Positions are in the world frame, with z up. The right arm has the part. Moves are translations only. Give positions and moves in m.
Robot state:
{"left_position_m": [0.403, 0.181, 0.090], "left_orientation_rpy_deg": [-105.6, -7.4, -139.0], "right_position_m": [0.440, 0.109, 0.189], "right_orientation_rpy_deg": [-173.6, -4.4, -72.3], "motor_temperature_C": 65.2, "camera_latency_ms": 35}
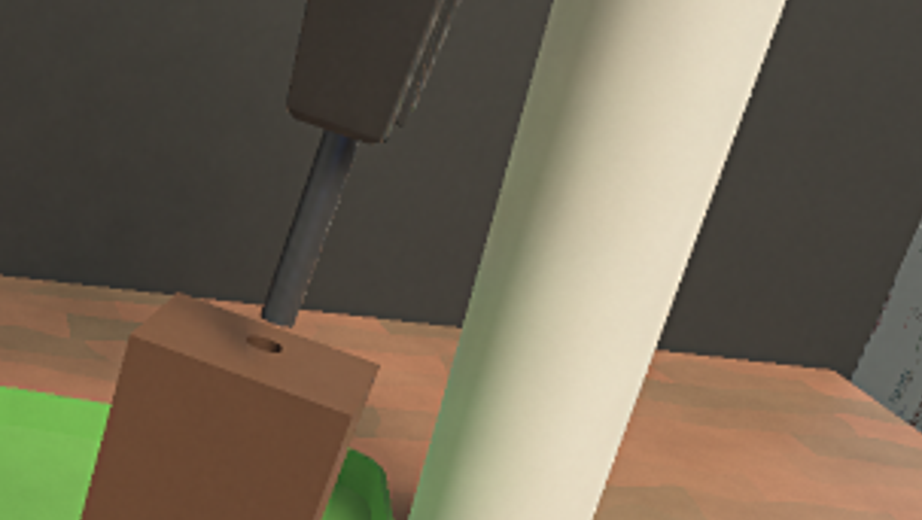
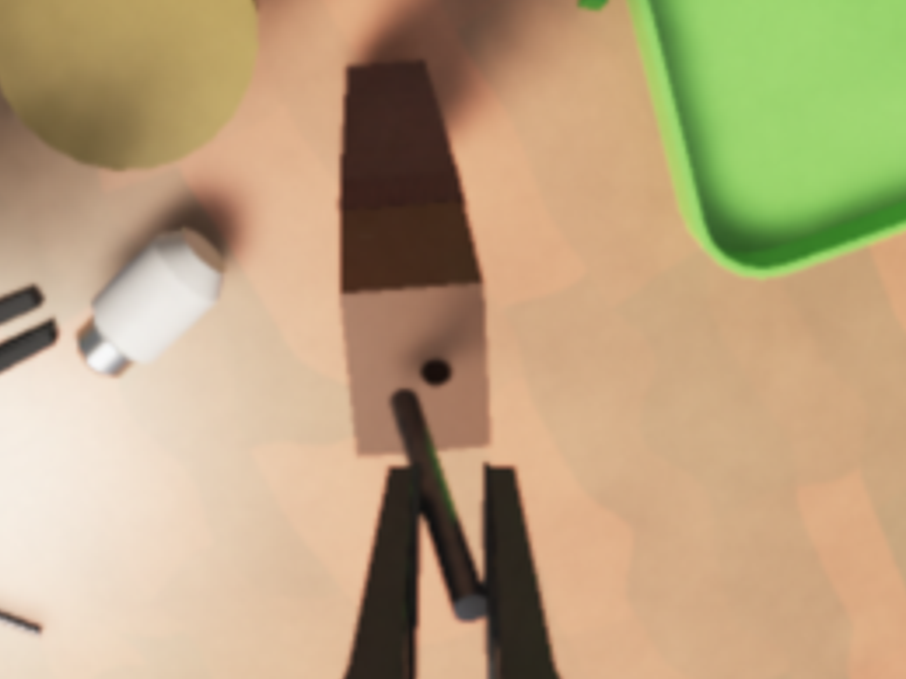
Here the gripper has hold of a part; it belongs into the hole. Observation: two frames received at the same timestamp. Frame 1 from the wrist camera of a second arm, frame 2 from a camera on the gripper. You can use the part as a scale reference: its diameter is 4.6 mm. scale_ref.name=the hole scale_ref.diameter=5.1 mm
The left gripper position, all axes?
[0.403, 0.181, 0.090]
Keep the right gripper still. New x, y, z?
[0.440, 0.109, 0.189]
